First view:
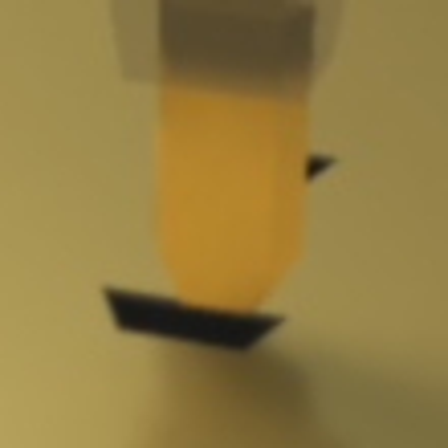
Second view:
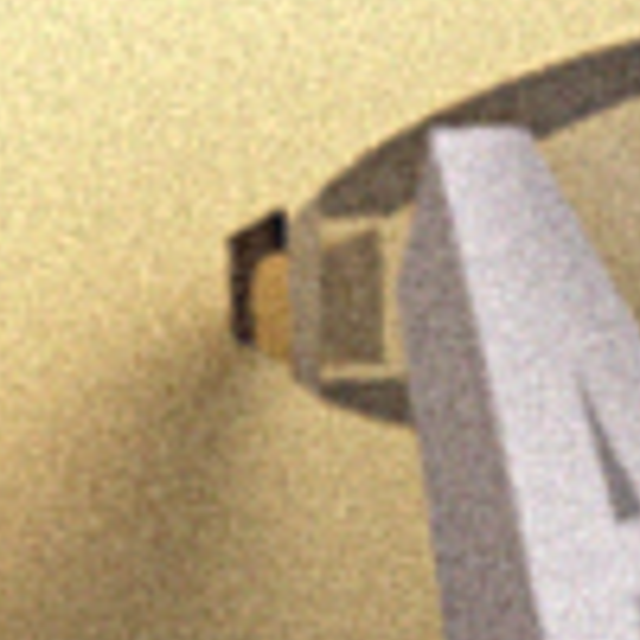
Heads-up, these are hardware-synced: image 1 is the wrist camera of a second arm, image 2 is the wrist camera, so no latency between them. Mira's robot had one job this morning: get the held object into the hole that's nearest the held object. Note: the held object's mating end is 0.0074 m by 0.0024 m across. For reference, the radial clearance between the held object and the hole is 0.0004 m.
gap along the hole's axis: 0.001 m
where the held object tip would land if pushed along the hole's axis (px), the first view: [215, 327]
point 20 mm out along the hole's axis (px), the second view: [369, 290]

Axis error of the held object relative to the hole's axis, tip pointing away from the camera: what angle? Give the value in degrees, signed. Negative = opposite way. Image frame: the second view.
-3

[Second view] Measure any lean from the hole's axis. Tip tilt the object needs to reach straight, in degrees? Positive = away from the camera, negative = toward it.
+3°

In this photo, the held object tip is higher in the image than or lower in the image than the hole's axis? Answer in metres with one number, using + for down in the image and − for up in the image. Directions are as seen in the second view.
+0.001

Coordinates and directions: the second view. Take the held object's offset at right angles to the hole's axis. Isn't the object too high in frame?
No
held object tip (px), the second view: [266, 310]
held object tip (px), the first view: [218, 301]

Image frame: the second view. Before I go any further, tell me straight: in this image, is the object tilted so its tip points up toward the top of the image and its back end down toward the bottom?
No

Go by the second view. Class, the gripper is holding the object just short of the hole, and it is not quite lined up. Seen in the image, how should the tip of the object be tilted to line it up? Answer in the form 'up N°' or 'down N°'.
up 4°

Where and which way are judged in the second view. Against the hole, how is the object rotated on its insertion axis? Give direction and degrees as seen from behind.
Clockwise 4°

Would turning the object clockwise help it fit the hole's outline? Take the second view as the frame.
No.
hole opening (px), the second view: [260, 285]
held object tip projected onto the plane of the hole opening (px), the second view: [259, 309]
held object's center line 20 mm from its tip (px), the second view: [402, 289]
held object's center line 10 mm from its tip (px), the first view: [226, 101]
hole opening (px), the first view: [187, 321]
